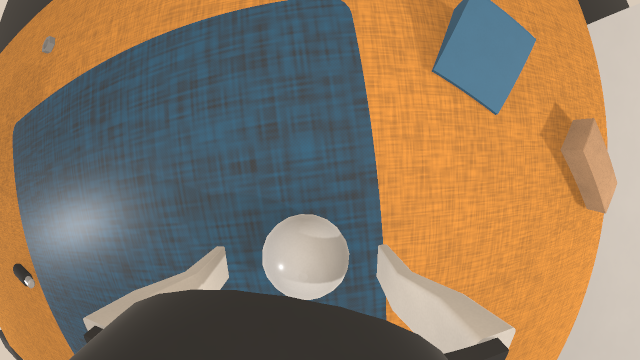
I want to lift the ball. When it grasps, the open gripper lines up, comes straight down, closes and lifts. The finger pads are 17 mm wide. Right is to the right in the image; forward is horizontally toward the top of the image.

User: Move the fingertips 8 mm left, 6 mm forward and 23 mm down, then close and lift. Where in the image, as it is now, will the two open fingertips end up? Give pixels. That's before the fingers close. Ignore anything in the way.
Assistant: [226, 237] and [354, 236]

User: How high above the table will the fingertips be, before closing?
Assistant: 7 mm

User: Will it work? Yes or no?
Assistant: Yes
